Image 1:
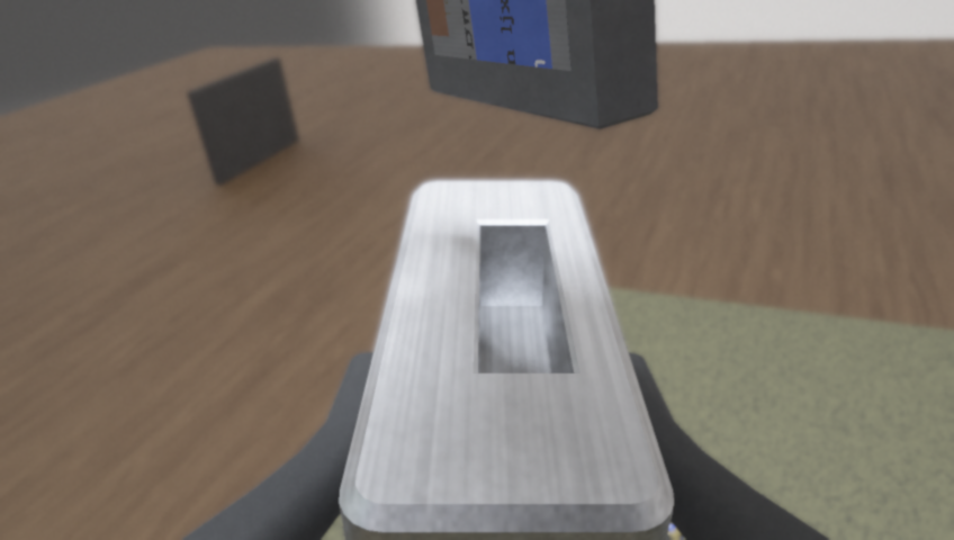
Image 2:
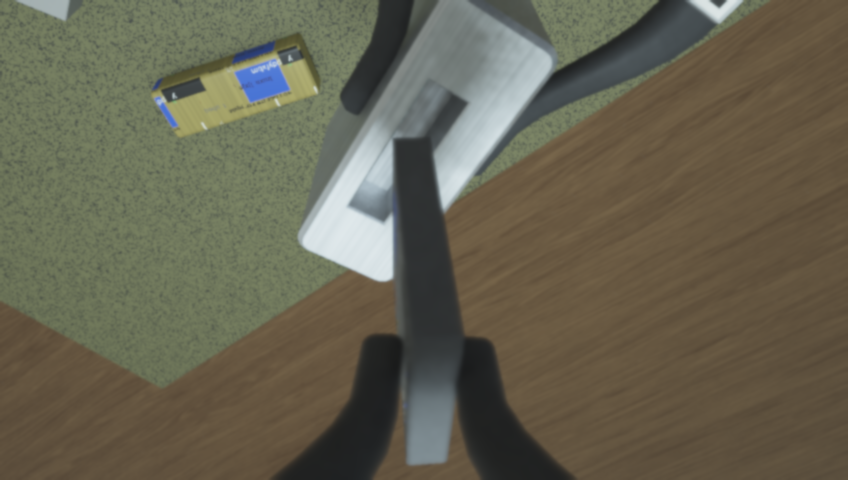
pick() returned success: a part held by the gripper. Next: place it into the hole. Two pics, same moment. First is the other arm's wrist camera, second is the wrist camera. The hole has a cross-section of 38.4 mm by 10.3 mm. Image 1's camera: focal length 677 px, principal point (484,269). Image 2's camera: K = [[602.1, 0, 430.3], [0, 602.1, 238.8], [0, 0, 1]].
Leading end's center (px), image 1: (524,102)
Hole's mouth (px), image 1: (518,281)
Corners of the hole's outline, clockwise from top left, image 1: (480,221), (545,221), (574,370), (477,370)
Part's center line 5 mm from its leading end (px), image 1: (519,55)
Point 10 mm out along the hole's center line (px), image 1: (520,211)
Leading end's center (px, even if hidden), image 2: (409,208)
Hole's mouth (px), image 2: (404,158)
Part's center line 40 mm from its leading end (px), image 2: (428,381)
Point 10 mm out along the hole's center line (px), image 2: (403,180)
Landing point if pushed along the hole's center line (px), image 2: (411,149)
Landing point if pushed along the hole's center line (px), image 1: (519,292)
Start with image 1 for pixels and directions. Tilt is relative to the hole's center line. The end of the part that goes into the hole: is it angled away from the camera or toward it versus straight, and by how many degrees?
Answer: Toward the camera, 3°
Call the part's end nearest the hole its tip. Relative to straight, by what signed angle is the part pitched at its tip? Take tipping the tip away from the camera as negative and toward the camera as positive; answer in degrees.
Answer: +3°
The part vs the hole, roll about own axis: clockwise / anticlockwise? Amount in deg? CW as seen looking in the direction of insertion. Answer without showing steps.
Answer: Anticlockwise, 30 deg
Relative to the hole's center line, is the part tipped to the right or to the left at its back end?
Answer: Left
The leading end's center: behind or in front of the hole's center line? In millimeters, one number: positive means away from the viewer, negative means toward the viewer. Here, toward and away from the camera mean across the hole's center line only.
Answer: -2.8
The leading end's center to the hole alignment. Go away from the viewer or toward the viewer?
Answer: Away
